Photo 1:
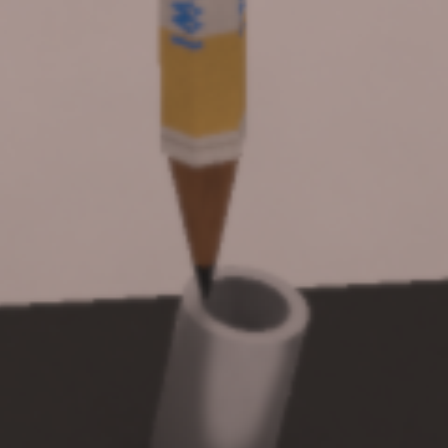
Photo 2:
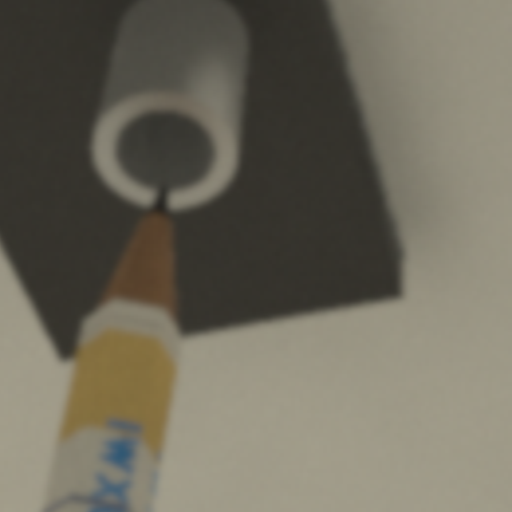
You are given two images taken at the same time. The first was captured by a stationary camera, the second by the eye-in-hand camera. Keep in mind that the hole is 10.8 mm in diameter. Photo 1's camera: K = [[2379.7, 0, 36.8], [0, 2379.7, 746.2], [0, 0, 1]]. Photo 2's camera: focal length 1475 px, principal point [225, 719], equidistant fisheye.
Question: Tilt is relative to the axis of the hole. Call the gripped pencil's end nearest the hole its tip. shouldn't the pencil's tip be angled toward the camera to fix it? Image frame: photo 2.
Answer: no
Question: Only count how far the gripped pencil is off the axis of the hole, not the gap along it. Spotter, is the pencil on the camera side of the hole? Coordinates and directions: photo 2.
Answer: No
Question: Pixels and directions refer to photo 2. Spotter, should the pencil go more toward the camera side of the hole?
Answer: Yes
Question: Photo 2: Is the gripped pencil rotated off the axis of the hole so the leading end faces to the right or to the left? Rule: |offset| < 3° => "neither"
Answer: neither
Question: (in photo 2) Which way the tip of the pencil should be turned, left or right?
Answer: It should be turned to the left.
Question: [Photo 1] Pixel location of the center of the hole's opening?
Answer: [245, 303]
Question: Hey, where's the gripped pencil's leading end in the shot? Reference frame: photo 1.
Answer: [204, 295]
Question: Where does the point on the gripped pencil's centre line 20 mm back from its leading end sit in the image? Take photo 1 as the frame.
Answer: [203, 140]
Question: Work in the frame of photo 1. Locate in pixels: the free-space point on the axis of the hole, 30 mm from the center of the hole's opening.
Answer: [297, 77]
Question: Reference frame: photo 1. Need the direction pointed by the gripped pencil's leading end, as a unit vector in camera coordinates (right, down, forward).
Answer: [0.05, 0.74, 0.67]
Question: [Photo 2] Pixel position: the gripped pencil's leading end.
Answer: [163, 189]
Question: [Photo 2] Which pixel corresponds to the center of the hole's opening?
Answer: [165, 151]
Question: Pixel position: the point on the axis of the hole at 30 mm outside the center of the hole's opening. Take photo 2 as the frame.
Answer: [135, 340]
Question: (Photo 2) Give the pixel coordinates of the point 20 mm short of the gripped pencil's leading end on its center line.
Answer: [132, 335]
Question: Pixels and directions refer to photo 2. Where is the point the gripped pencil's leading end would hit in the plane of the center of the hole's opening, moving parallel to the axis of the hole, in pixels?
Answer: [163, 188]
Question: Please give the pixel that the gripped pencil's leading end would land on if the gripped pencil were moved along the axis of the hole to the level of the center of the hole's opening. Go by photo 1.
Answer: [204, 297]
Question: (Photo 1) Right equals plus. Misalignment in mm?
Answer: -4.8 mm
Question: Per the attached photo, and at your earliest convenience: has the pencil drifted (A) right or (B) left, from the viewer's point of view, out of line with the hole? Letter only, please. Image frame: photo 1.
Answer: B
